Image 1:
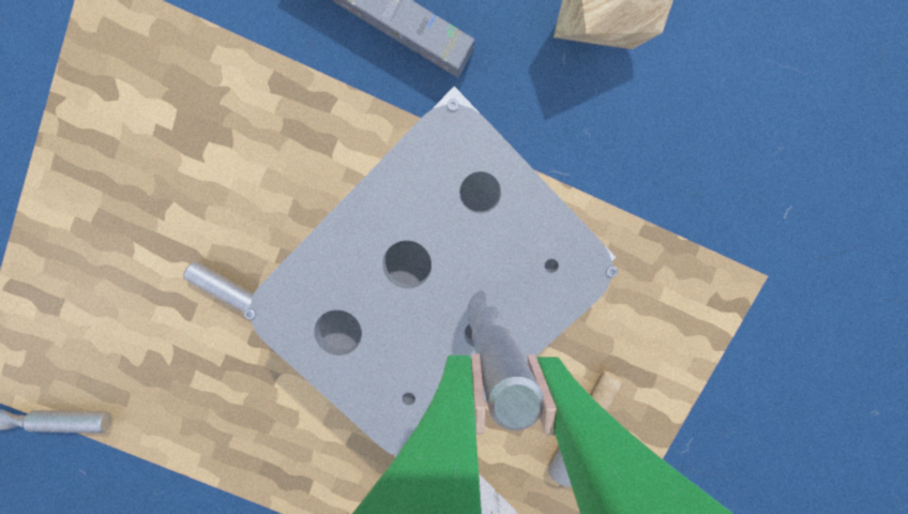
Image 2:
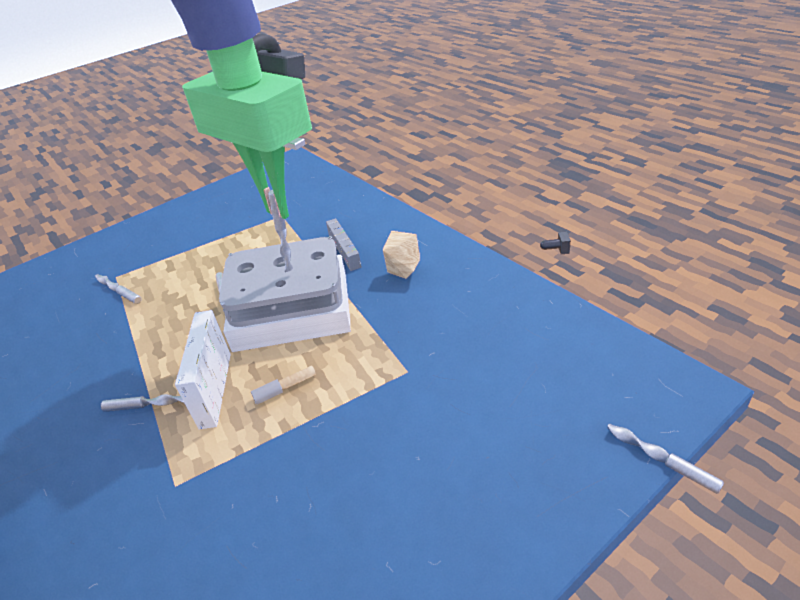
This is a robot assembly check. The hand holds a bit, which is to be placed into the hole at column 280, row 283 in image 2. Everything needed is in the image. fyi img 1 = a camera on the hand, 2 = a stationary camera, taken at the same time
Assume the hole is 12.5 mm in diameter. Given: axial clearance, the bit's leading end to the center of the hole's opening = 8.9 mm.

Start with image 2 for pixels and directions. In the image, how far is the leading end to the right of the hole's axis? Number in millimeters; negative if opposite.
13
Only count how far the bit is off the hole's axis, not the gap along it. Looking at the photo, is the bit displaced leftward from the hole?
No
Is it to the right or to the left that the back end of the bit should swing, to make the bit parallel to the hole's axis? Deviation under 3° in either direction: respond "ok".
left
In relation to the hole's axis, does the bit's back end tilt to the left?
no
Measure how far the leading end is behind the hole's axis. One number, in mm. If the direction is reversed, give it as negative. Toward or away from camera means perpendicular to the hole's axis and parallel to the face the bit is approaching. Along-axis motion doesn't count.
9
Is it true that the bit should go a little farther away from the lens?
No
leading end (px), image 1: (479, 304)
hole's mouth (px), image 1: (478, 334)
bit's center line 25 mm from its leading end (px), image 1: (484, 319)
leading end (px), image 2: (288, 269)
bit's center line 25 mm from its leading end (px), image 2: (285, 251)
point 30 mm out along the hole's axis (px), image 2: (274, 262)
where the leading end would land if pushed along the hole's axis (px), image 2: (290, 276)
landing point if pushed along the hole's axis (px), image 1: (478, 298)
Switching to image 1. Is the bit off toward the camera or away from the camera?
toward the camera
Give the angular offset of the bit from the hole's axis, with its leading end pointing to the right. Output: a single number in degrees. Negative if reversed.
-3
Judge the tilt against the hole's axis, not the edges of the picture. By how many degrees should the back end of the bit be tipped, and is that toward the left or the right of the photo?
3°, toward the left.
